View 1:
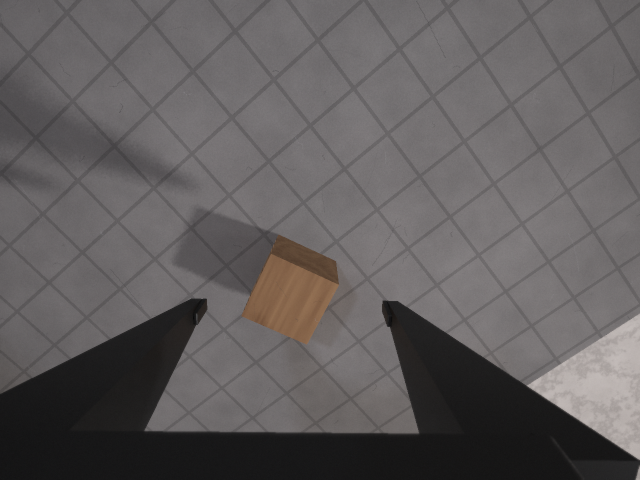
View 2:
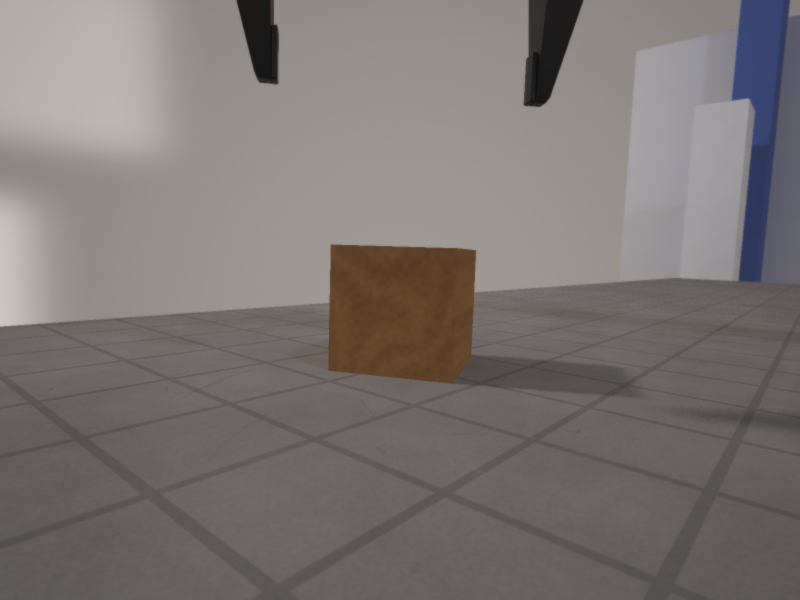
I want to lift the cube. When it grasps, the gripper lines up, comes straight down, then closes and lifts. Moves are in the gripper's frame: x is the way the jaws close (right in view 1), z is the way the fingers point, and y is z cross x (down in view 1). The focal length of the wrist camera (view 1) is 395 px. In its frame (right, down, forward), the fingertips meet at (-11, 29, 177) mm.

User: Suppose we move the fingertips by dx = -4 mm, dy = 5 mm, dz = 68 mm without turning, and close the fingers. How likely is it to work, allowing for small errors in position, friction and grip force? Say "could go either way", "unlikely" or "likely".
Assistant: could go either way

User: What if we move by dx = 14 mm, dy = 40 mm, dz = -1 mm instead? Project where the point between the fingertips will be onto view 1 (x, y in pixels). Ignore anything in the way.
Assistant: (324, 382)

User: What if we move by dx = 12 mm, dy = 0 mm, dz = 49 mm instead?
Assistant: (320, 268)

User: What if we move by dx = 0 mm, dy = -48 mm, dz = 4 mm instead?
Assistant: (294, 197)

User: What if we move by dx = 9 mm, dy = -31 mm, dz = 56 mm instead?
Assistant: (316, 210)
